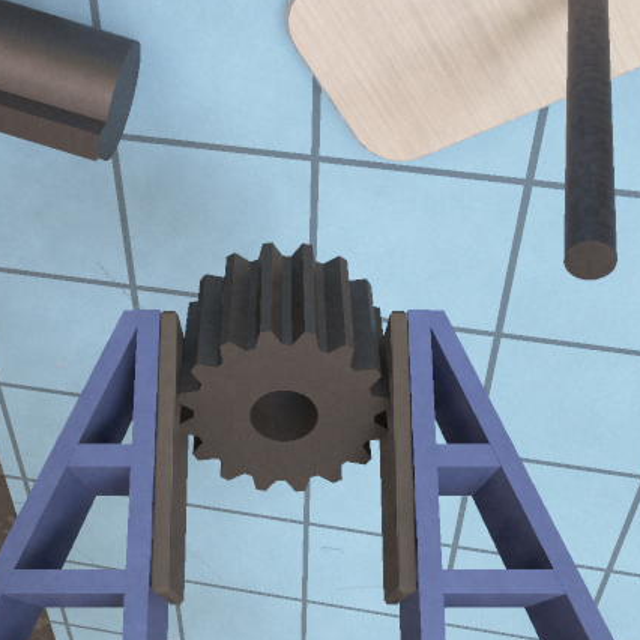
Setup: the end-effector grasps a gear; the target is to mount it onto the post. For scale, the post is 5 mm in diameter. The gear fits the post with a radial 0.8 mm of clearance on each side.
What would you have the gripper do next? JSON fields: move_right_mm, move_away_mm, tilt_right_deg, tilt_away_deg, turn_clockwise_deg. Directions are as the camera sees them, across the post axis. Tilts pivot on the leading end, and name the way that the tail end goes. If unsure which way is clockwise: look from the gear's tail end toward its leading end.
{"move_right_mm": 29.9, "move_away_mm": -11.9, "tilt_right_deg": -11, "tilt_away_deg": 8, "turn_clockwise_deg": 0}

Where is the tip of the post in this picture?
[590, 260]

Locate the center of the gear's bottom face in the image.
[284, 324]

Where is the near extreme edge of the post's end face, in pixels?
[595, 241]

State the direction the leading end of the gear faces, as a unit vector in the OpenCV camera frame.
[0.00, -0.62, 0.78]

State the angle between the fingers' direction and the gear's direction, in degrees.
34

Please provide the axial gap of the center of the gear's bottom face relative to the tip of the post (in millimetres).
2.6

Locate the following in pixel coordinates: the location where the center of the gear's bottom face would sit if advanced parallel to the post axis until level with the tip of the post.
[288, 307]

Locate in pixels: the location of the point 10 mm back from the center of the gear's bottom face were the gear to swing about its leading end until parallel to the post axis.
[265, 392]
